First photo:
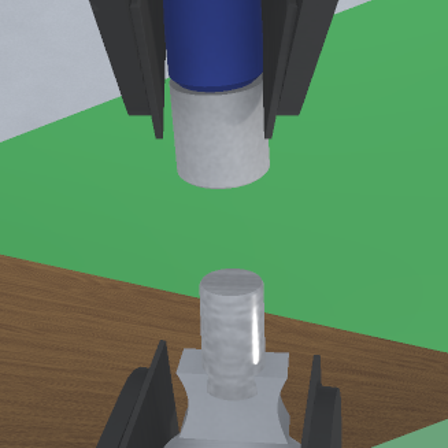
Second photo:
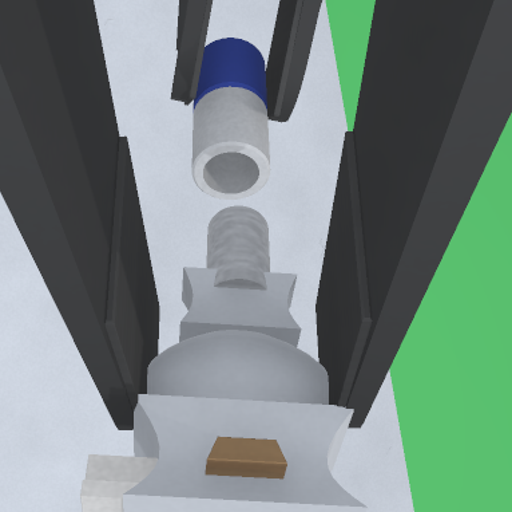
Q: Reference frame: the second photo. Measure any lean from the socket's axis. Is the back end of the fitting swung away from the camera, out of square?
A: No
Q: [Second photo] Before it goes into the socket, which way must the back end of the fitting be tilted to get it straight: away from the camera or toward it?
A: The back end must be tilted 8° away from the camera.
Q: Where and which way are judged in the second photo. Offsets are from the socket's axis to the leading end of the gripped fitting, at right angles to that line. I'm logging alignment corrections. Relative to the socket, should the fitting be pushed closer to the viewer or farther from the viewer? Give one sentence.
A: It should be pushed farther from the viewer.
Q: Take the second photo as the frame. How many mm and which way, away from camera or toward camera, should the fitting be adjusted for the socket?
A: 4.0 mm away from the camera.
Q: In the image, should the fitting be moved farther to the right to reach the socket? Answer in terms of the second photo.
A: No
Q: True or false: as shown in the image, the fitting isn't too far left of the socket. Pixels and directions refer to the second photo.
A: True
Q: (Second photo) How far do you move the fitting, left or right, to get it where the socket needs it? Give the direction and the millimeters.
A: 1.0 mm left
